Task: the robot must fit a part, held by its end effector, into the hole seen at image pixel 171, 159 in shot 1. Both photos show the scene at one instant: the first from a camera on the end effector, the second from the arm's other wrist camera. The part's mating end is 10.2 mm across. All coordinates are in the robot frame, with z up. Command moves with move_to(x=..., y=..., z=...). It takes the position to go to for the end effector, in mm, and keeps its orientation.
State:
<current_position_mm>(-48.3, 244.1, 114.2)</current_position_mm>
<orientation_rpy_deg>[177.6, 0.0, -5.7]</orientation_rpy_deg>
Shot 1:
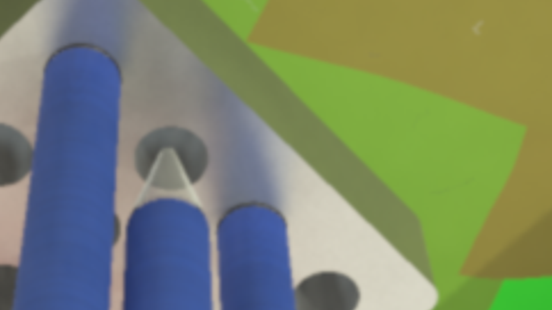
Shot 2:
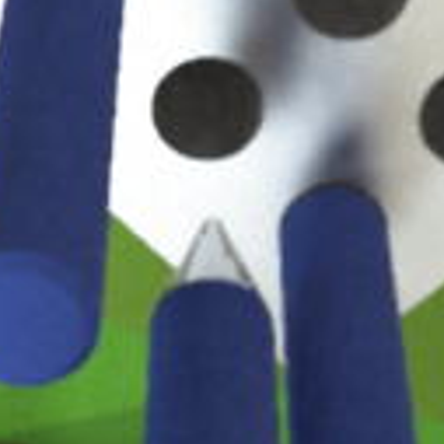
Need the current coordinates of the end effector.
(-48.3, 244.1, 114.2)
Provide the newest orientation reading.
[177.6, 0.0, -5.7]
